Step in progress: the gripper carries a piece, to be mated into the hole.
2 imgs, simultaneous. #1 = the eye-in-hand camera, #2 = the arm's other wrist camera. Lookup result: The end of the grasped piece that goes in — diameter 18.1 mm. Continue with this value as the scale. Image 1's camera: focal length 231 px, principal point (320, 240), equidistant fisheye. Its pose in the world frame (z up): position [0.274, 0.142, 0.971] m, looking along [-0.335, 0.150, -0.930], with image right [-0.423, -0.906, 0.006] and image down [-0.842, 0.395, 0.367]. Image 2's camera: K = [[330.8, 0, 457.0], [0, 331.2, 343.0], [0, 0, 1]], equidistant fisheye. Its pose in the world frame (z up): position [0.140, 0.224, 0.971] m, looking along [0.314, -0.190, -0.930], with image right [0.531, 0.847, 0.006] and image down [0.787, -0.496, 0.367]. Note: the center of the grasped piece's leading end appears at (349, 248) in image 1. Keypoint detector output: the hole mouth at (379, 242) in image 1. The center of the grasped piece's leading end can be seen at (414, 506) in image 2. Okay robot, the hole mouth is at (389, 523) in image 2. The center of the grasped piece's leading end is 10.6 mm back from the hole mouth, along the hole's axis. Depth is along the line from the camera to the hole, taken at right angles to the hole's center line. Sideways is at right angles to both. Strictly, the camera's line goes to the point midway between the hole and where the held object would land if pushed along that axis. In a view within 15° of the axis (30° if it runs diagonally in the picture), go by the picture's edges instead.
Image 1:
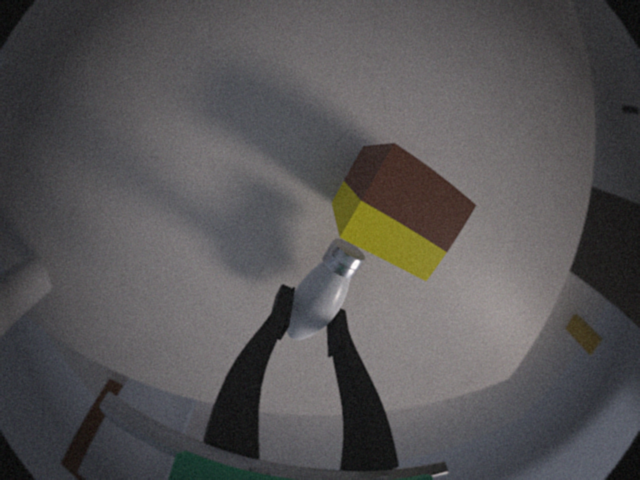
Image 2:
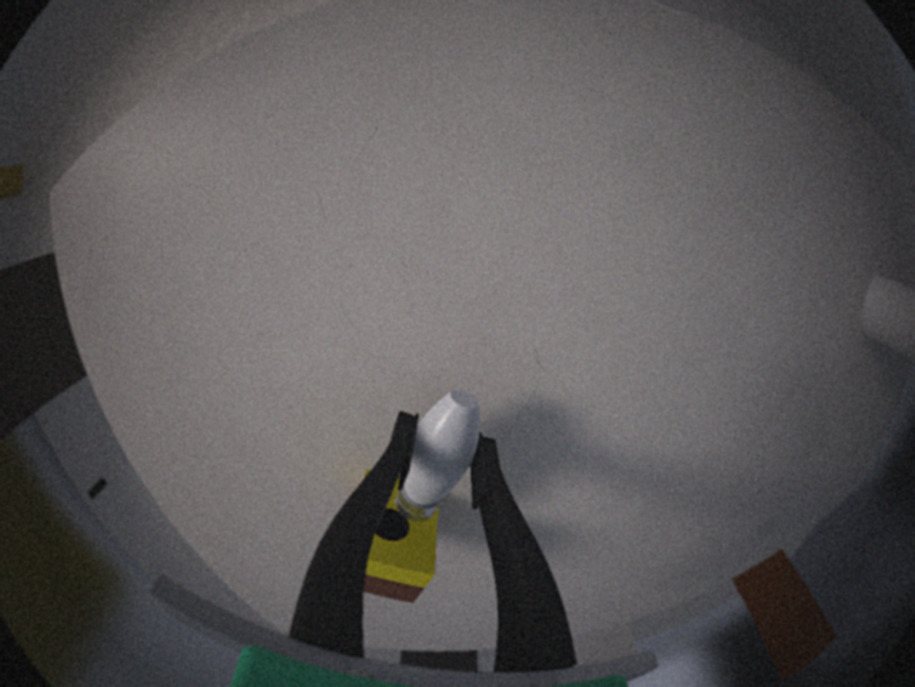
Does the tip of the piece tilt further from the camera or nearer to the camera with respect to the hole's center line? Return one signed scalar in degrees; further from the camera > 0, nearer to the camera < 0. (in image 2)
0
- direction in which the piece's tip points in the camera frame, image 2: [-0.35, 0.87, 0.34]
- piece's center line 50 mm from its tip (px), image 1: (303, 321)
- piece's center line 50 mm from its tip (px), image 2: (453, 422)
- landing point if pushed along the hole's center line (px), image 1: (361, 229)

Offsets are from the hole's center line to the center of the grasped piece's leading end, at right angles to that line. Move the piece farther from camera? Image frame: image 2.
No

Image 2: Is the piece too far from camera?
Yes

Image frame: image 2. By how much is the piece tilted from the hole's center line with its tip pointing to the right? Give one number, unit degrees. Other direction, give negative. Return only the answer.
0
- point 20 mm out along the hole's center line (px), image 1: (356, 277)
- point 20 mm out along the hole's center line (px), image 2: (400, 498)
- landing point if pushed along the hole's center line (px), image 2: (408, 519)

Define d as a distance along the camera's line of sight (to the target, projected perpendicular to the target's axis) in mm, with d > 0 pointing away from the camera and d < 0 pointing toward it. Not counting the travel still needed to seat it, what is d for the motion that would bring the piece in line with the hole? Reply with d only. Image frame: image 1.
-2.3
